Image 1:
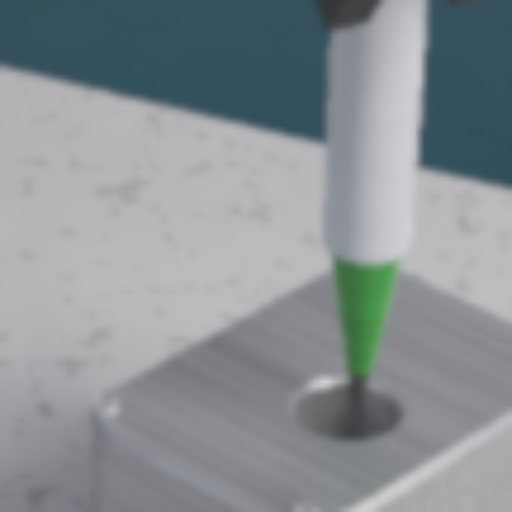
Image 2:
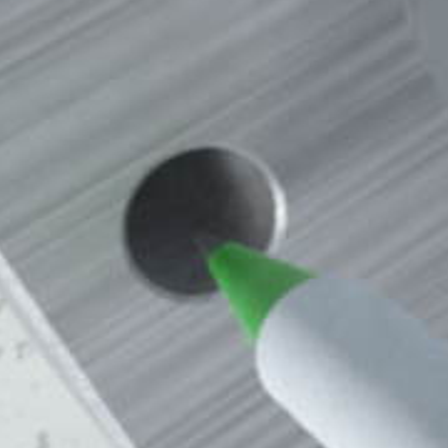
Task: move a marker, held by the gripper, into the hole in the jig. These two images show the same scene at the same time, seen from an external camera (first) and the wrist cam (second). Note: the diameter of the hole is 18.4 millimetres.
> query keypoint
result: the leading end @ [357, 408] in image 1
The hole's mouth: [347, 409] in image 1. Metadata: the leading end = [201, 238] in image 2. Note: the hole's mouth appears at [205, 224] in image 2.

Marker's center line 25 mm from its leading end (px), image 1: [363, 283]
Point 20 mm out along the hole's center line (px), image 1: [352, 309]
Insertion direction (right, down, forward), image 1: [-0.02, 0.84, 0.54]
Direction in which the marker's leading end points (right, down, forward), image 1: [-0.02, 0.84, 0.54]
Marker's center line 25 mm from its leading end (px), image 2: [291, 313]
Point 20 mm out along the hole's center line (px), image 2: [276, 282]
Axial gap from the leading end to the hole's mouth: 0 mm
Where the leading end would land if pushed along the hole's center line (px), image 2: [200, 237]
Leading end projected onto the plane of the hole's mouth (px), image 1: [357, 409]

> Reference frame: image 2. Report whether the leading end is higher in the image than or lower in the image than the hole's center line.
Lower

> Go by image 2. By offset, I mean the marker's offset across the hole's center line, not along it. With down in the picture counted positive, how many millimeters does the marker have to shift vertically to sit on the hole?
-1 mm
